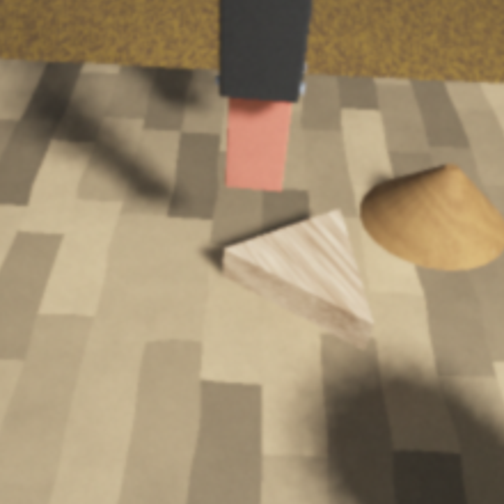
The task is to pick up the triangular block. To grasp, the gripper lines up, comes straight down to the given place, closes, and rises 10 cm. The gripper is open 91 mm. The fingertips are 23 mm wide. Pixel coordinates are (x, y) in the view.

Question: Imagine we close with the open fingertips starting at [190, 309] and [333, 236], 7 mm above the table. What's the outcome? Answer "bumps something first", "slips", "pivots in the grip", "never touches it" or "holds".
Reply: bumps something first
